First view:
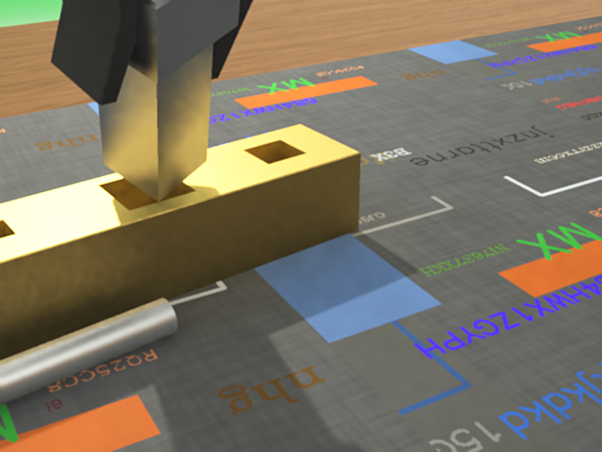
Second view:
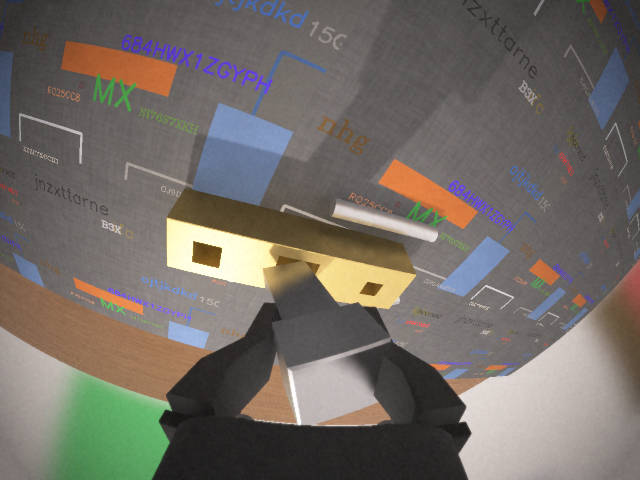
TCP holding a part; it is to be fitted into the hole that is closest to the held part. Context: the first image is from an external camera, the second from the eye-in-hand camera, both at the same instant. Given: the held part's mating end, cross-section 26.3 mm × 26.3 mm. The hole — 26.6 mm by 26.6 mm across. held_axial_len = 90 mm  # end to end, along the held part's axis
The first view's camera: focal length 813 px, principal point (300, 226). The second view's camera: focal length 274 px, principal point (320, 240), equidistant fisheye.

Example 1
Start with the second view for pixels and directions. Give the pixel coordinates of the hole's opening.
(293, 274)
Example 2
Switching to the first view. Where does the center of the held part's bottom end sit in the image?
(156, 164)
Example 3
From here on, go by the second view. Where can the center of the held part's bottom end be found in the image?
(285, 282)
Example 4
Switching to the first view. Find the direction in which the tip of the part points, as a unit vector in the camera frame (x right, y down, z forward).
[-0.13, 0.61, 0.78]
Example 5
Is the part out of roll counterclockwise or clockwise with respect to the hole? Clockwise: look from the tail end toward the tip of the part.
Counterclockwise
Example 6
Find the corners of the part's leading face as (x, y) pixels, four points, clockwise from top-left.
(108, 166), (153, 131), (202, 163), (158, 200)
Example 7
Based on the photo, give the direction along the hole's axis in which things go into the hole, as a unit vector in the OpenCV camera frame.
[0.01, 0.89, 0.46]
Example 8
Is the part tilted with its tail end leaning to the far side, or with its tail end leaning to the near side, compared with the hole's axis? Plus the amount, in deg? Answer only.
Near side, 25°
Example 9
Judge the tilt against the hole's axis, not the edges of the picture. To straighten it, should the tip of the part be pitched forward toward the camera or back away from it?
The tip should be pitched forward toward the camera.
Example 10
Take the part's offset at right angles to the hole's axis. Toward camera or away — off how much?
3.5 mm away from the camera.
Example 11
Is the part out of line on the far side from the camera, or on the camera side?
On the far side from the camera, 3.5 mm.
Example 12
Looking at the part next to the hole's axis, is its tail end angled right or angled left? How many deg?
Right, 3°
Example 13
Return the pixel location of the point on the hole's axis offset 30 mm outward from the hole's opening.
(138, 109)
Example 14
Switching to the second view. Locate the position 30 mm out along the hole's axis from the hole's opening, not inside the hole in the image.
(294, 312)
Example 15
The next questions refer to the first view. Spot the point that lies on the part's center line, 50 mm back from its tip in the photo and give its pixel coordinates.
(153, 59)
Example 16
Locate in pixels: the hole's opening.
(146, 187)
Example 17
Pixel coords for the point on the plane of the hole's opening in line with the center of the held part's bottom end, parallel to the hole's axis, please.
(157, 182)
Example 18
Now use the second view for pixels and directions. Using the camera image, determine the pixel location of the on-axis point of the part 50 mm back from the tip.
(309, 329)
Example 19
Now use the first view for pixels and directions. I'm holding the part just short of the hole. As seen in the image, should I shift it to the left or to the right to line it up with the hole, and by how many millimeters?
To the left, 4.2 mm
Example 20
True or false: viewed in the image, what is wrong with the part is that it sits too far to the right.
True
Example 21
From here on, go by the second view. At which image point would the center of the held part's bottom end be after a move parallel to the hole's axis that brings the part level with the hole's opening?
(285, 274)
